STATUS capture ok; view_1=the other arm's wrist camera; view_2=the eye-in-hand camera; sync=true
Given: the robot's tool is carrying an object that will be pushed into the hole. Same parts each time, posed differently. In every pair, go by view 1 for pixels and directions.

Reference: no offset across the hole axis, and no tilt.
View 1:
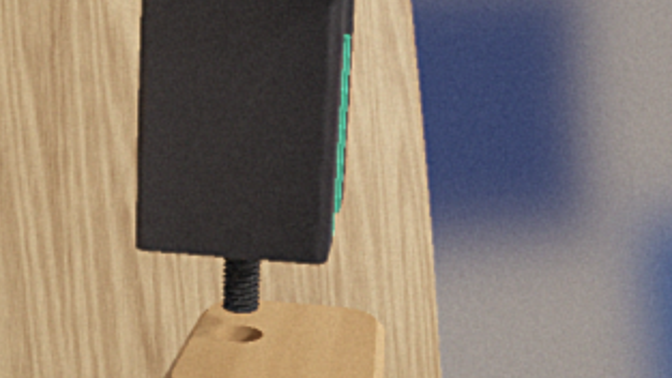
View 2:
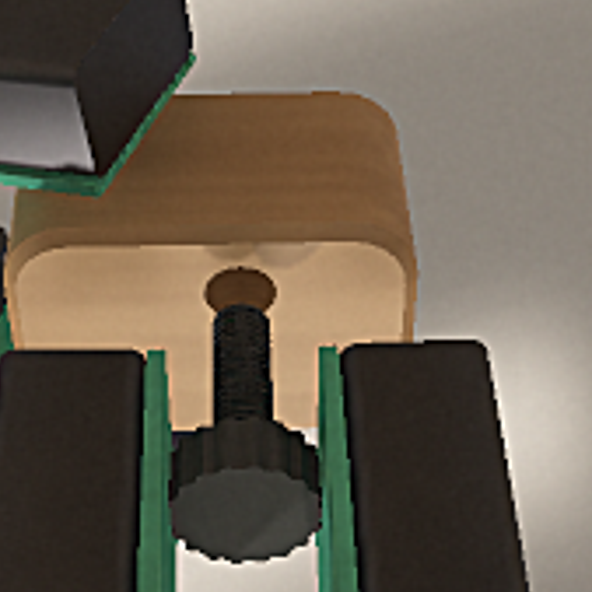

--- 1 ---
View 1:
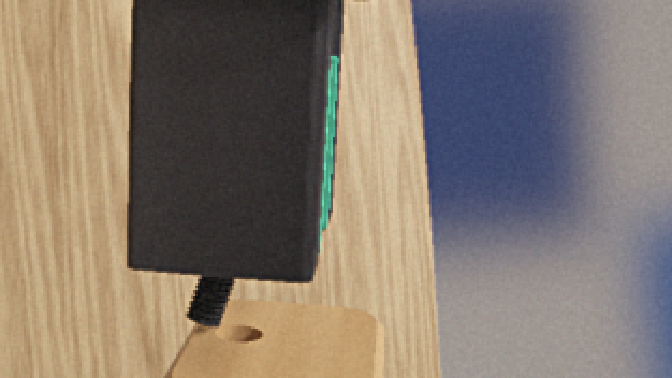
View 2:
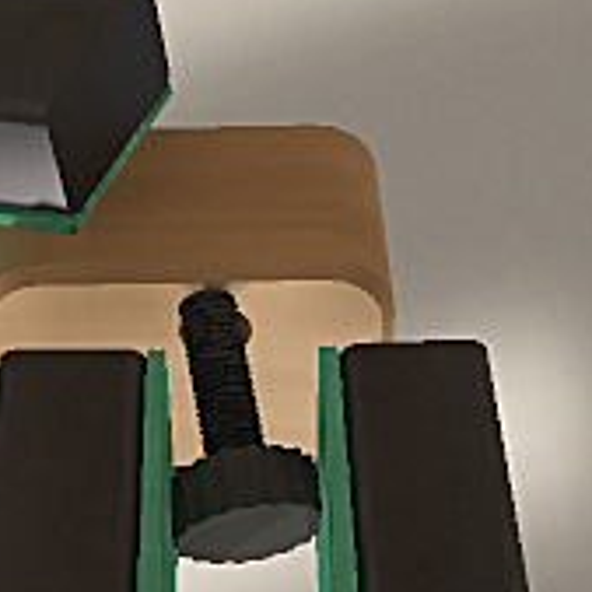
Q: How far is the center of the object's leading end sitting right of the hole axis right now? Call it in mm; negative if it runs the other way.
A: -4.9
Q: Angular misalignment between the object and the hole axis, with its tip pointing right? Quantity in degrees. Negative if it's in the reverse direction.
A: -17
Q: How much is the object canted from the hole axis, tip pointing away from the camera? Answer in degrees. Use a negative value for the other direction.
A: -7
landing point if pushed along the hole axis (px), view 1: (202, 331)
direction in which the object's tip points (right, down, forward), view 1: [-0.34, 0.93, 0.11]

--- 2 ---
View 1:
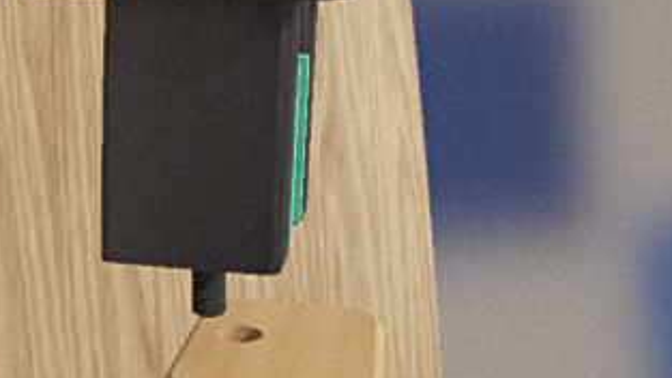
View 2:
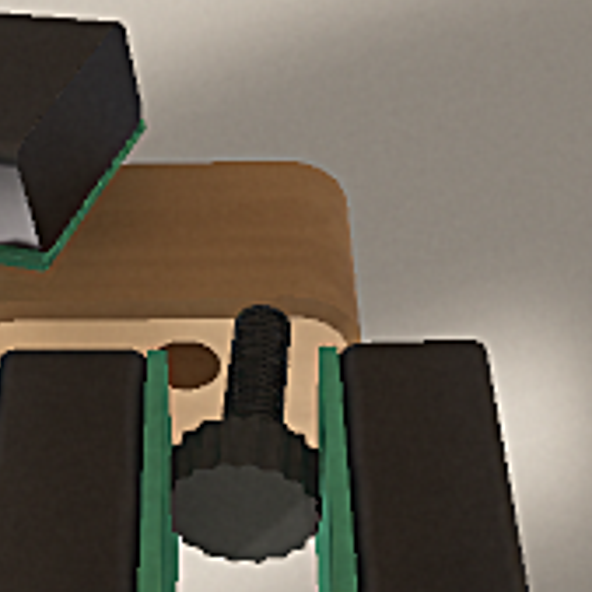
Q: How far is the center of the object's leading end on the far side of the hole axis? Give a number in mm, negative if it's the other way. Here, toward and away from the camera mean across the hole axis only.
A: +7.6
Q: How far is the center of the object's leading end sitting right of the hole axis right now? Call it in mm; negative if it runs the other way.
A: -4.2
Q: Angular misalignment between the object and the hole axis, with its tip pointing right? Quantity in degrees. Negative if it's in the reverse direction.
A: +2
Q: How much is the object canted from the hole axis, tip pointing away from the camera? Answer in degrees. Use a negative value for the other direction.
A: +6
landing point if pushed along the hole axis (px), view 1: (209, 313)
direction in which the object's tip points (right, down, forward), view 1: [-0.02, 0.94, 0.34]

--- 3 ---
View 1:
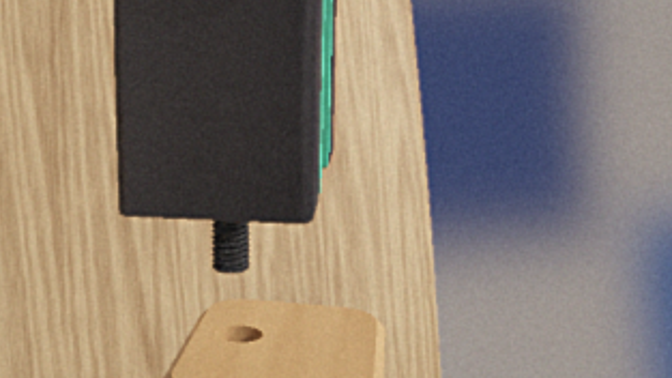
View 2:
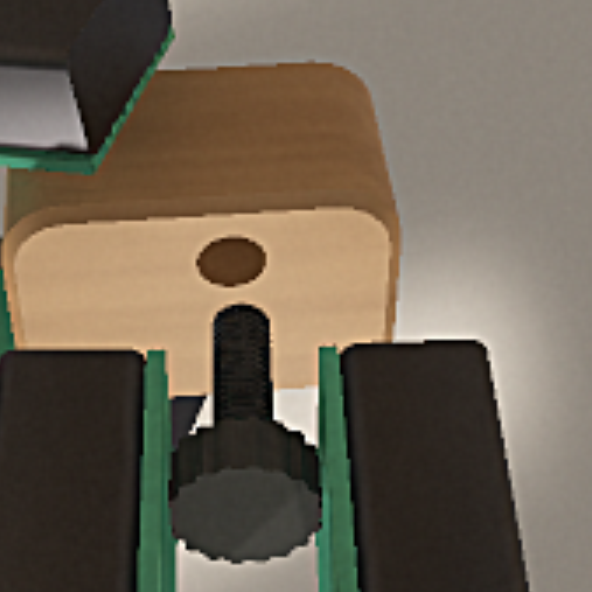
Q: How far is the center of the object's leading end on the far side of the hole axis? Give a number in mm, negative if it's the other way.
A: +0.4
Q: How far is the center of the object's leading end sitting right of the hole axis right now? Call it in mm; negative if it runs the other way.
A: -1.4
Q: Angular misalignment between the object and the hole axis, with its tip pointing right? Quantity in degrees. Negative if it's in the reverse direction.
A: +2
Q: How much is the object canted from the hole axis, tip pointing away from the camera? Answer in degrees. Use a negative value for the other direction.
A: +3
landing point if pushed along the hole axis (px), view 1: (228, 332)
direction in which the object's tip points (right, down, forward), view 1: [-0.01, 0.95, 0.30]

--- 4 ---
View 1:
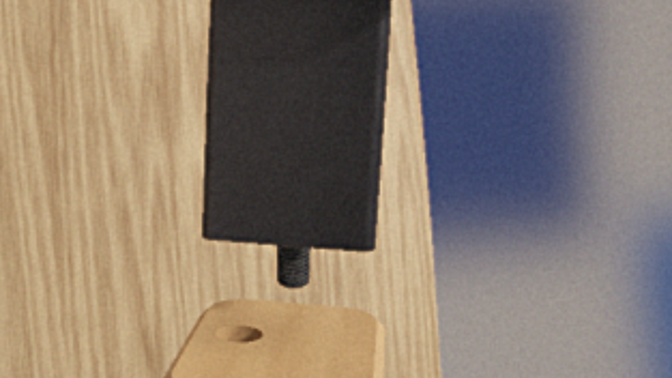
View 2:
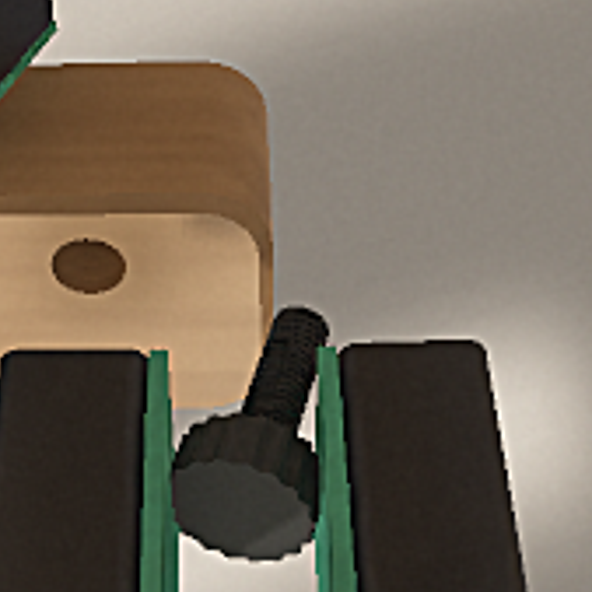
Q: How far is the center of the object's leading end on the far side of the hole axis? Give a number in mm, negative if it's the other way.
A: +17.1
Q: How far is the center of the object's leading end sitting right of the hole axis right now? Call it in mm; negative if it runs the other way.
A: +7.2
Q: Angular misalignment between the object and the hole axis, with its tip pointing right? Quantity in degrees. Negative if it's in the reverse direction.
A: +2
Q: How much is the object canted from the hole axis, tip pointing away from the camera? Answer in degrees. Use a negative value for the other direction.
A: +16
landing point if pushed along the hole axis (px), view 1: (292, 295)
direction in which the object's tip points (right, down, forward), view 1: [-0.01, 0.87, 0.50]
